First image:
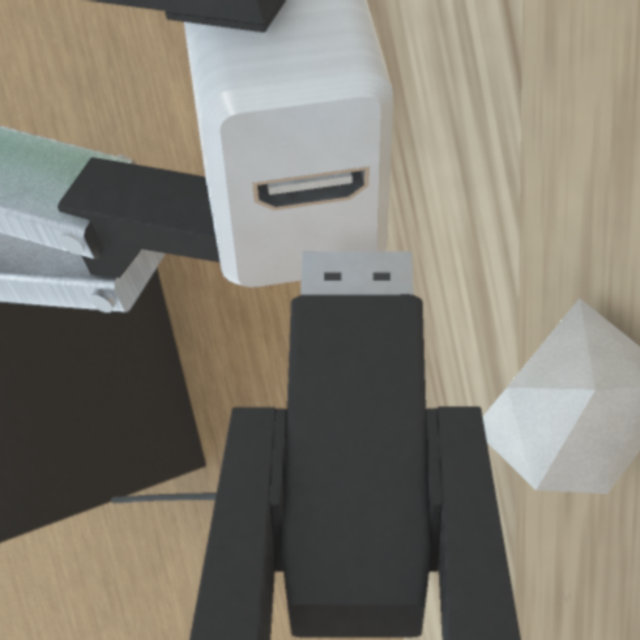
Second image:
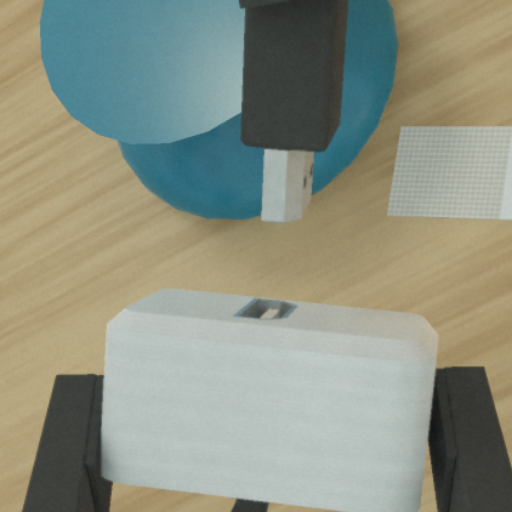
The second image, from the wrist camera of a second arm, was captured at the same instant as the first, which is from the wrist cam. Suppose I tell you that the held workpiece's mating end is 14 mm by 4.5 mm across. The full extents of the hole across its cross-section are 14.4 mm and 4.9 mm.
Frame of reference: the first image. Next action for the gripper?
Swing the held workpiece's rear end 11 deg to the right, pivoting on its leading end. Move the held workpiece 3.7 mm to the left and 1.5 mm nearer to the camera. Then slide it straight in.
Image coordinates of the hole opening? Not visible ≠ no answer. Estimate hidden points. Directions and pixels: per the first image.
(311, 189)
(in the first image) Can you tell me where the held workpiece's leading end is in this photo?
(357, 261)
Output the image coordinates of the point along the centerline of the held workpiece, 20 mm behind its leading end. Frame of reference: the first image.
(356, 391)
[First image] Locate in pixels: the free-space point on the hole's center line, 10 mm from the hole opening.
(324, 247)
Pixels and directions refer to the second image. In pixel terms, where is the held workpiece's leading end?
(288, 208)
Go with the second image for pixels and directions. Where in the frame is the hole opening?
(268, 309)
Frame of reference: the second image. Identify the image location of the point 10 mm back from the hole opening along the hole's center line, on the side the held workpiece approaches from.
(274, 228)
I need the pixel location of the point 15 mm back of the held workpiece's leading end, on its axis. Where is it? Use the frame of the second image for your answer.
(294, 86)
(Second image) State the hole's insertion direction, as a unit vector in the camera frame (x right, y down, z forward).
[-0.08, 0.97, 0.21]
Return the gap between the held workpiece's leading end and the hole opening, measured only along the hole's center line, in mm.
12.3
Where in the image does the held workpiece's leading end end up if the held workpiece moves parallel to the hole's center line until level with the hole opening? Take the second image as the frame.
(280, 306)
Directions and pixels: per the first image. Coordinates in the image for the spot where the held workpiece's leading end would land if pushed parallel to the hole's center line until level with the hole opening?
(339, 190)
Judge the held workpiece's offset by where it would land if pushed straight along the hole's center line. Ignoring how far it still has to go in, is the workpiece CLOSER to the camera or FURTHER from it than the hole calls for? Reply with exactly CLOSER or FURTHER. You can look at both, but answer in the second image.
FURTHER
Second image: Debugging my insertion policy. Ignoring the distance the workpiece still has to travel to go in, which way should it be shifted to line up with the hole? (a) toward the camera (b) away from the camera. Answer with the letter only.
a
